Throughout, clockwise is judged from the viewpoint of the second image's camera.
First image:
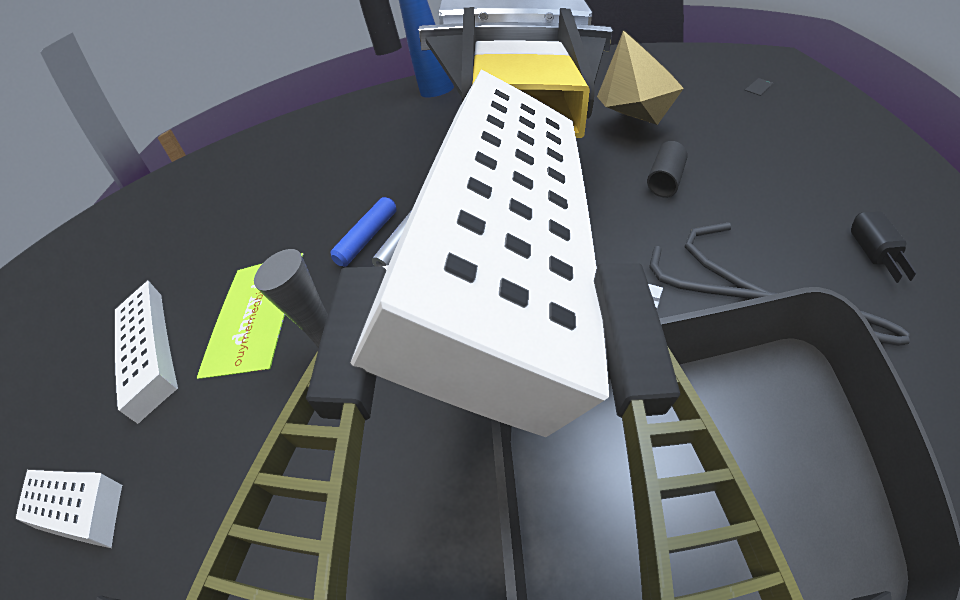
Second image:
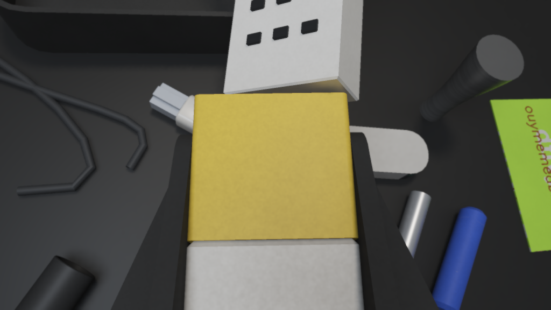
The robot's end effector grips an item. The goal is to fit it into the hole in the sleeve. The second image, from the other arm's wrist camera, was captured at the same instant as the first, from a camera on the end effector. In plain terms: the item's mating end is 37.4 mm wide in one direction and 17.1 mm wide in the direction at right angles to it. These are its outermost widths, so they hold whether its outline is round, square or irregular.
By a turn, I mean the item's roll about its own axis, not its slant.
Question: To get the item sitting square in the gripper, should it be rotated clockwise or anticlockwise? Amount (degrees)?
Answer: 30 deg clockwise
